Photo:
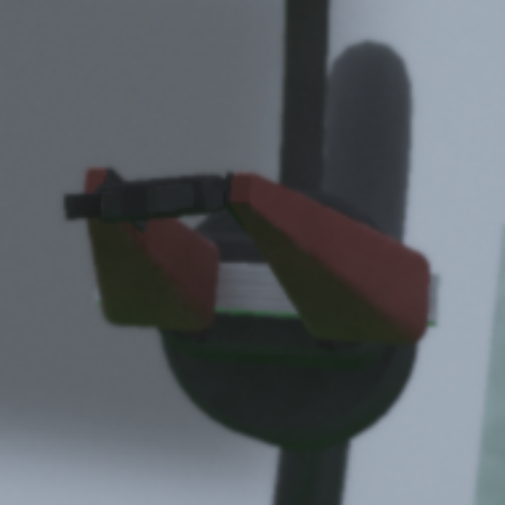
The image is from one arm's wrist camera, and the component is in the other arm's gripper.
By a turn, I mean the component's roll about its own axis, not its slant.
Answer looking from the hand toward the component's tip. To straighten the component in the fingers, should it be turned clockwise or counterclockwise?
Counterclockwise
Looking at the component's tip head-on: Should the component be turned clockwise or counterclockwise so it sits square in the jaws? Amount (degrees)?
7 degrees clockwise
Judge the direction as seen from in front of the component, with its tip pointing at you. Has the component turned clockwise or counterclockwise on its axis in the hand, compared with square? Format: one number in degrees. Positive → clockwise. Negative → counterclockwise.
-7
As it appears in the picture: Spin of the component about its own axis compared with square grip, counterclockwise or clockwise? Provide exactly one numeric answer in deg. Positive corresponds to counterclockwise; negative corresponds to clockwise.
7
